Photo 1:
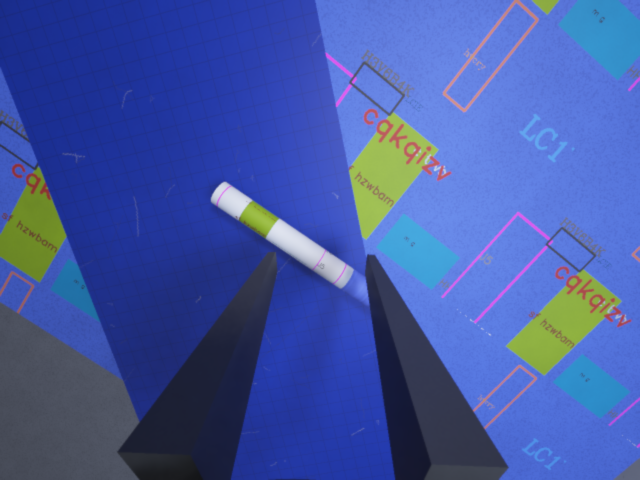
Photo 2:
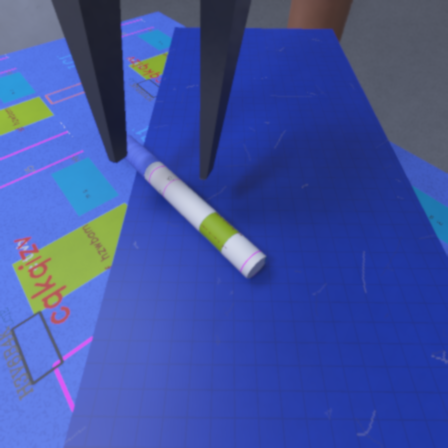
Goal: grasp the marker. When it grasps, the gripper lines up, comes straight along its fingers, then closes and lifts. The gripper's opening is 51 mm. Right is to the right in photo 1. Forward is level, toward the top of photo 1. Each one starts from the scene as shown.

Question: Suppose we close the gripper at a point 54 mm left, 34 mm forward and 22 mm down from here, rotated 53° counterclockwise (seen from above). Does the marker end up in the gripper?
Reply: Yes

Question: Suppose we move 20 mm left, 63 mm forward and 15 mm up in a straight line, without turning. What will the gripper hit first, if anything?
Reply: Nothing

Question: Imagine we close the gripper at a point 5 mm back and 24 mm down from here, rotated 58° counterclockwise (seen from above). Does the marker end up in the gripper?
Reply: Yes.

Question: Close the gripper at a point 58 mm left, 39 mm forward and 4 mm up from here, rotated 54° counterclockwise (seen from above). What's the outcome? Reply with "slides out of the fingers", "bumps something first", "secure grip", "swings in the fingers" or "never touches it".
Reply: never touches it

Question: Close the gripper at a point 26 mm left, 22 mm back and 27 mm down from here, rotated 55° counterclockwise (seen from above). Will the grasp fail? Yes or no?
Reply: Yes

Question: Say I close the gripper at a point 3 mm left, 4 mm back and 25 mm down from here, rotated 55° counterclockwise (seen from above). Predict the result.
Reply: It's held firmly, and lifts cleanly.

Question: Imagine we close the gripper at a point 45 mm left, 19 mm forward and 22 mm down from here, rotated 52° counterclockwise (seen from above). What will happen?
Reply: It's held firmly, and lifts cleanly.

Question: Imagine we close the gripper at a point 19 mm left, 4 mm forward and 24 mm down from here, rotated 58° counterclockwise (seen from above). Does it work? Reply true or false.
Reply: true

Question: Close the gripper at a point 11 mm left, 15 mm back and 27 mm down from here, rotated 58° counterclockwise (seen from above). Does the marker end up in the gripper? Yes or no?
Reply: Yes
